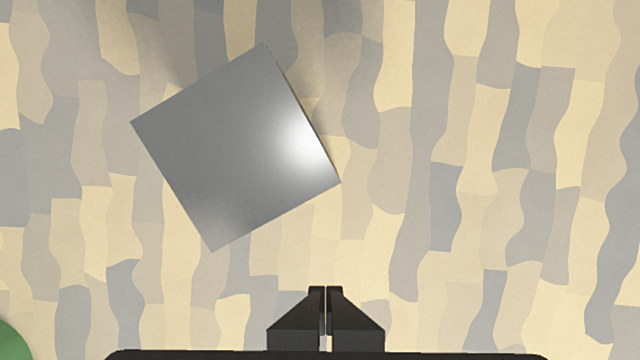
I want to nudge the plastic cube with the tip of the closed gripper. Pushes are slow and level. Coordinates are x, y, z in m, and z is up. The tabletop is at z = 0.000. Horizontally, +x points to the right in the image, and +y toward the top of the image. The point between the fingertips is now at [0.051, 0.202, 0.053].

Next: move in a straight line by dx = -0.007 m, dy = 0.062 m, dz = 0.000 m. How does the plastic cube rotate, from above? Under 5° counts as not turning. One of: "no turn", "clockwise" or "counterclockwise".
counterclockwise

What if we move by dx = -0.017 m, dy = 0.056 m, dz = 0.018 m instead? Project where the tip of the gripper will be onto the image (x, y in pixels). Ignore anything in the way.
[283, 182]

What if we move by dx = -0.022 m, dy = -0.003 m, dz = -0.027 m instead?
[286, 274]

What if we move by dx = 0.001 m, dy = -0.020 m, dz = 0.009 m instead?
[328, 346]

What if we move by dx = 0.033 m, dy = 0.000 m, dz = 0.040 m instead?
[422, 357]
